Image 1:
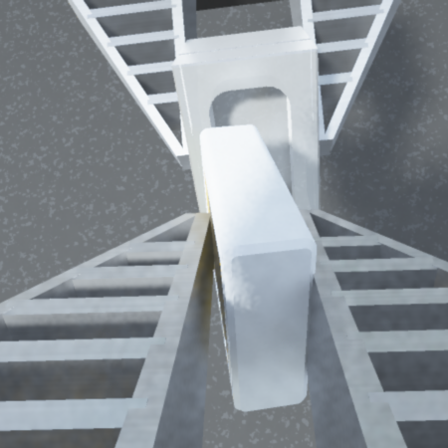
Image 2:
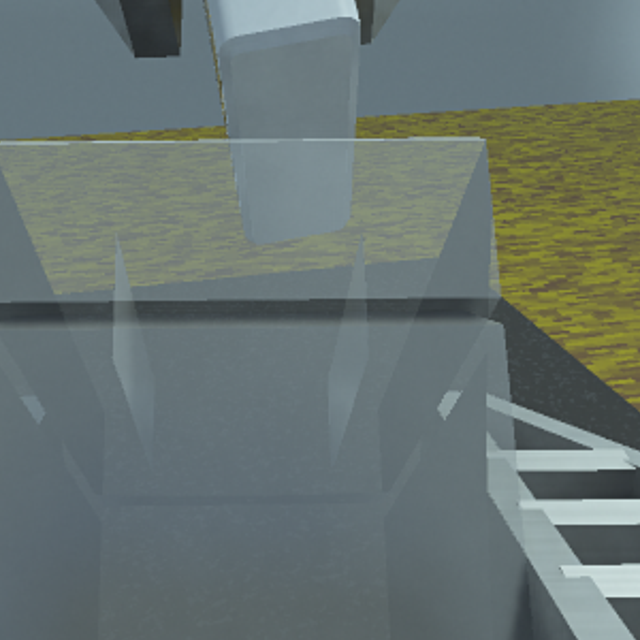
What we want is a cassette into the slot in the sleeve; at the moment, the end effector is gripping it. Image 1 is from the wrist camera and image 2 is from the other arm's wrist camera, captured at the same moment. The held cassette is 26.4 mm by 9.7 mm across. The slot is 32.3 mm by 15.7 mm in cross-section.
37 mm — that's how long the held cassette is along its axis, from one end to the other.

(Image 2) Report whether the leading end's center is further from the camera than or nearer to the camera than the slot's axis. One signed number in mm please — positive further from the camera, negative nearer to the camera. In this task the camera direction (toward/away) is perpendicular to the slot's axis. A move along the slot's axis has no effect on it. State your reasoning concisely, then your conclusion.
Image 2: leading end at (295, 156), slot at (240, 311)
Image 1: leading end at (232, 196), slot at (255, 168)
Let g be the gap along the axis, d the offset away from image 2's camera, and s the offset to the right in image 2
s ≈ 4.5 mm
In image 2 it looks 12.0 mm out along the axis: 0.9 g - 0.43 d + 0.01 s = 12.0
In image 1 it looks 4.7 mm out along the axis: 0.4 g + 0.92 d + 0.01 s = 4.7
Solving: g = 13.0 mm, d = -0.6 mm
Answer: -0.6

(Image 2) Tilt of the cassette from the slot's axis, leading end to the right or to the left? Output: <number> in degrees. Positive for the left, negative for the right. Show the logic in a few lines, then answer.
Leading end at (295, 156)
10 mm back along its center line: (274, 52)
If it were straight, that would be at (292, 49)
The difference has a component of 17.6 px to the left
At about 12.26 px/mm, that's 17.6 / 12.26 = 1.4 mm
Its rear end leans asin(1.4 / 10) = 8° that way, so its leading end points to the right
Answer: -8

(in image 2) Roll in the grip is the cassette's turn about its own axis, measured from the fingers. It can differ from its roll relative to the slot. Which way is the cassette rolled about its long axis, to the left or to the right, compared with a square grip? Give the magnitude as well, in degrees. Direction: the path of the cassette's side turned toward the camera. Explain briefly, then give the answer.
Across its leading end, its midline runs from (244, 165) to (347, 146)
Square in the fingers, that would run from (244, 165) to (347, 146)
So it's rolled about 0°
Answer: 0°

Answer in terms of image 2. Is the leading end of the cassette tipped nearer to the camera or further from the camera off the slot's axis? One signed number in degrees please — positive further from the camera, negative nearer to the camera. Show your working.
Leading end at (295, 156)
10 mm back along its center line: (274, 52)
If it were straight, that would be at (292, 49)
The difference has a component of 1.0 px further from the camera
At about 8.57 px/mm, that's 1.0 / 8.57 = 0.1 mm
Its rear end leans asin(0.1 / 10) = 1° that way, so its leading end points nearer to the camera
Answer: -1

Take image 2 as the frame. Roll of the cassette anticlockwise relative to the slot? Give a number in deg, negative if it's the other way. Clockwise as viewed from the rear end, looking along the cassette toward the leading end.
-4

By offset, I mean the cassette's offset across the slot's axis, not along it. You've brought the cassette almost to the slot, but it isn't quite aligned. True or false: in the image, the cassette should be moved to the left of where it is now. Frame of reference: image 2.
True

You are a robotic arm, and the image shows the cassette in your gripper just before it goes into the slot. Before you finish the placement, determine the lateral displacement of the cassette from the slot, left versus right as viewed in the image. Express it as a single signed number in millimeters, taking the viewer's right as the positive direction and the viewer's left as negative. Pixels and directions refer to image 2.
+4.5 mm
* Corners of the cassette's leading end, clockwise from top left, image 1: (204, 131), (252, 127), (255, 249), (214, 254)
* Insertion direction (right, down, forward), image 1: [-0.01, -0.56, 0.83]
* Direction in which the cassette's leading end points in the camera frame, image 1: [-0.15, -0.56, 0.82]
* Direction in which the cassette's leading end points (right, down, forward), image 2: [0.15, 0.94, -0.29]
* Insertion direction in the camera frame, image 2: [0.01, 0.96, -0.28]
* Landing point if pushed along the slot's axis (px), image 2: (300, 306)
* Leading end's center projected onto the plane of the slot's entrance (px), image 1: (233, 167)

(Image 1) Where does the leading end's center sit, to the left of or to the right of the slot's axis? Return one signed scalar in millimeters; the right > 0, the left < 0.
-4.5

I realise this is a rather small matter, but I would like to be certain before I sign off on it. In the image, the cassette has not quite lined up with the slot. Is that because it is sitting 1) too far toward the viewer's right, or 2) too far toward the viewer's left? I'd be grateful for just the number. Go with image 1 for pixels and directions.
2
